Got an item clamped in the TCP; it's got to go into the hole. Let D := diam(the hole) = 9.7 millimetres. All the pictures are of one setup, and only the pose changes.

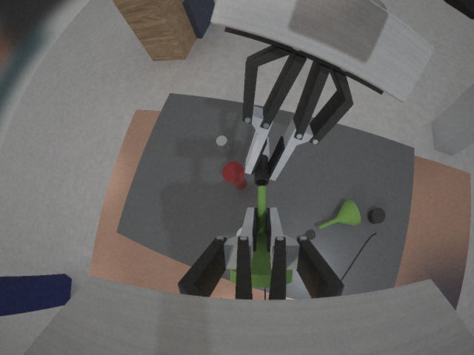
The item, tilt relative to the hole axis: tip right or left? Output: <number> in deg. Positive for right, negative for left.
0
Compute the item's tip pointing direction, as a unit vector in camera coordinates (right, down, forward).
[0.01, -0.97, 0.23]
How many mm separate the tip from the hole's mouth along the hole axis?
9 mm

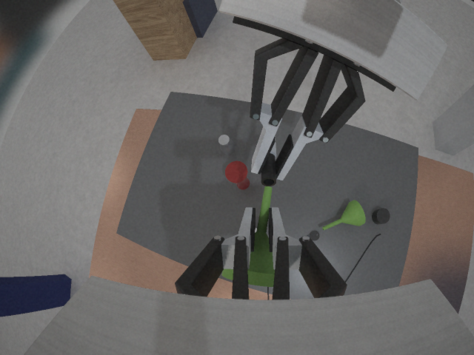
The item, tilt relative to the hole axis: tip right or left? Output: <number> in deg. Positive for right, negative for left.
9
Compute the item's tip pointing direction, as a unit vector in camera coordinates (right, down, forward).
[0.17, -0.94, 0.29]
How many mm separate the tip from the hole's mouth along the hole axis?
3 mm

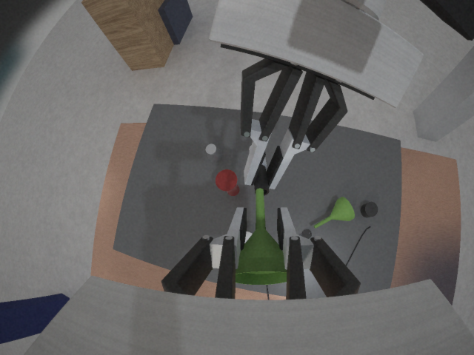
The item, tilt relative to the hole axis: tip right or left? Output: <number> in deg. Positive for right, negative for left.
4
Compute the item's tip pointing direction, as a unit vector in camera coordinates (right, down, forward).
[0.01, -0.80, 0.60]
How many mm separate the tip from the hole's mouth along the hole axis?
0 mm

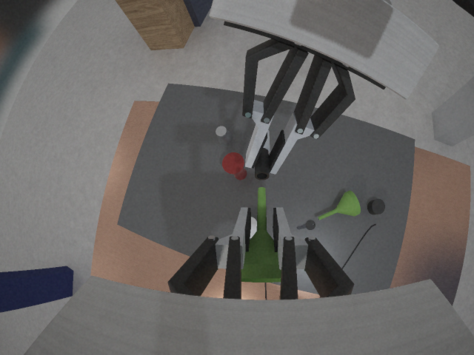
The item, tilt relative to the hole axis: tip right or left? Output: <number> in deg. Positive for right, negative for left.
0
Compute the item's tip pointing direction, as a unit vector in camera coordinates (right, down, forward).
[0.03, -0.87, 0.49]
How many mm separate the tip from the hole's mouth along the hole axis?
11 mm

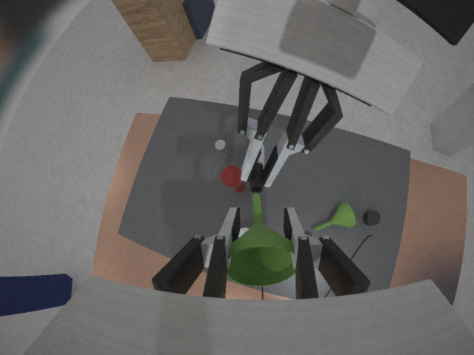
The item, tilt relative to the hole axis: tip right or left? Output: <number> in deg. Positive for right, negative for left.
-4
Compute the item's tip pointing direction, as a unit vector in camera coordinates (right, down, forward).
[-0.01, -0.56, 0.83]
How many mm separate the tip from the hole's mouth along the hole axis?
8 mm

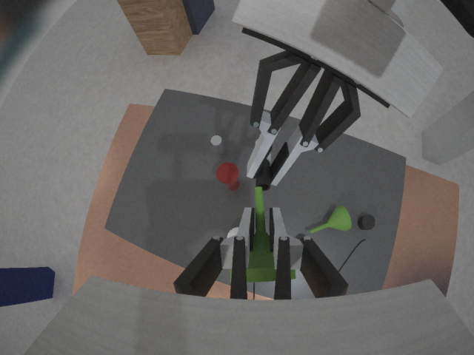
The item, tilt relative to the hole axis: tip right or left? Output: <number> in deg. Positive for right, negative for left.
-4
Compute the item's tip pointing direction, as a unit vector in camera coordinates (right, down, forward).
[-0.03, -0.91, 0.42]
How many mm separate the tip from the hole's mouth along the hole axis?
3 mm

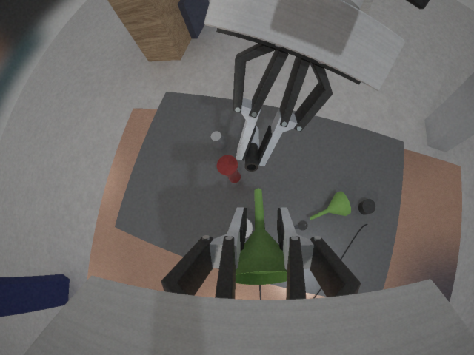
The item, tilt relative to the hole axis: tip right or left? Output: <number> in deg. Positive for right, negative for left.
-2
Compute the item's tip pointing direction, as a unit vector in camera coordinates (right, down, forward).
[-0.01, -0.80, 0.60]
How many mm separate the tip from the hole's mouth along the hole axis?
29 mm
